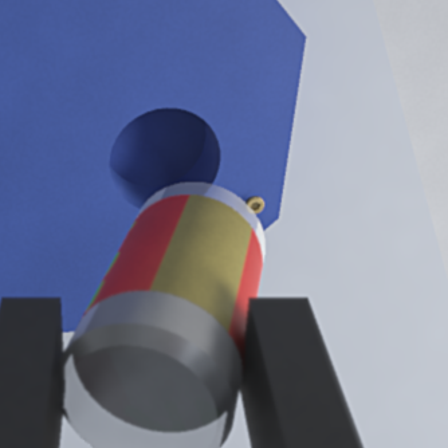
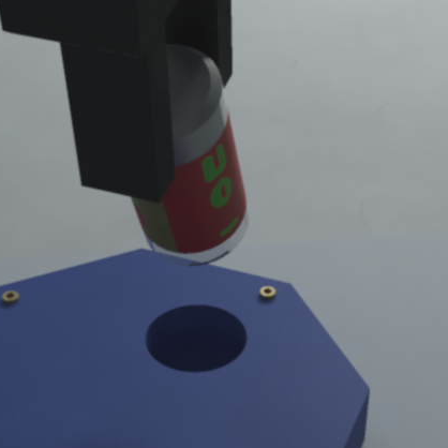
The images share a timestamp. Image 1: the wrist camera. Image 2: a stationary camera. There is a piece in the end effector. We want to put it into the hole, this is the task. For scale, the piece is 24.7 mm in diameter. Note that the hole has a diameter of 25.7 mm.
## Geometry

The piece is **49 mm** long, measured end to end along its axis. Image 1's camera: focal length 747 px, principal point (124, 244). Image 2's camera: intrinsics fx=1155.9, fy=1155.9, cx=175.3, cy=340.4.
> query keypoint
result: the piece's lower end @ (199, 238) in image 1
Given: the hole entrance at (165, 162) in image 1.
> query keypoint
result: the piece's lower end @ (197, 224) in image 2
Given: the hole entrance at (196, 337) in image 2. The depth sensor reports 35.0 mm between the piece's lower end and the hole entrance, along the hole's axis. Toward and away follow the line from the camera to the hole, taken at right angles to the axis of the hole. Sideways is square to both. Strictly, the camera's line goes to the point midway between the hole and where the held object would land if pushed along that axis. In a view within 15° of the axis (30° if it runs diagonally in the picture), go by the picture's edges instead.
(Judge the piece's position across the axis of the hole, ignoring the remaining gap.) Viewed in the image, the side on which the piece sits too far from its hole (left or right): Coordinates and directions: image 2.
Right

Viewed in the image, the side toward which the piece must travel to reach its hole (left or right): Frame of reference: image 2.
Left

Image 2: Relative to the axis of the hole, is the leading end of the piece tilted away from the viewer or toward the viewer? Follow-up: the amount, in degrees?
Away, 20 degrees

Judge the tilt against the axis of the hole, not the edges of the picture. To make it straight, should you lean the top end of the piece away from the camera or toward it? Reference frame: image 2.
away

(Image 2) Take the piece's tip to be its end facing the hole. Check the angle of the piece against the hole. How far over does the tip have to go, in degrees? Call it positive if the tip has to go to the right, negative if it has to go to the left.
-8°

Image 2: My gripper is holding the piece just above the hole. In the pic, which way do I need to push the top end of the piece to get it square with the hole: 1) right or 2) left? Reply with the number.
1

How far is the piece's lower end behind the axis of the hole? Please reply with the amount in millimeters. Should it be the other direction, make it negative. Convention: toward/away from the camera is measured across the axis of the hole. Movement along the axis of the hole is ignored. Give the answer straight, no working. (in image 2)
-0.2

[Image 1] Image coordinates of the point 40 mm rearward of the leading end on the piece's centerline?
(154, 367)

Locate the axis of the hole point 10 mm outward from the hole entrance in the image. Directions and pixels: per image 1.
(173, 179)

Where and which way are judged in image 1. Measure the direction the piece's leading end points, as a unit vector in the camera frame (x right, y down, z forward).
[0.25, -0.46, 0.85]

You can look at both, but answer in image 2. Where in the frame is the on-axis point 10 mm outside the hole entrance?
(194, 307)

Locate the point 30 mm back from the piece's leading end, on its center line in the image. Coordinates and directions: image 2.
(175, 146)

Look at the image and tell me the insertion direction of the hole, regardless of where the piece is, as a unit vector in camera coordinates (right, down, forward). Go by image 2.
[0.04, 0.75, 0.67]

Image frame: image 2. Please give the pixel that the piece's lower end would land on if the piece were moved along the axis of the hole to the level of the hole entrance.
(200, 337)

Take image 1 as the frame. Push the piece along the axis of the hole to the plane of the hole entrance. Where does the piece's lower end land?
(166, 166)

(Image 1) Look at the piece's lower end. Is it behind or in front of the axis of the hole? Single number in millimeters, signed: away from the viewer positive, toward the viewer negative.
+1.2

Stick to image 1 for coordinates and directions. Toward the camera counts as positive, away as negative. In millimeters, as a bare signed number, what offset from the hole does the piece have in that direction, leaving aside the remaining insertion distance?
-1.2
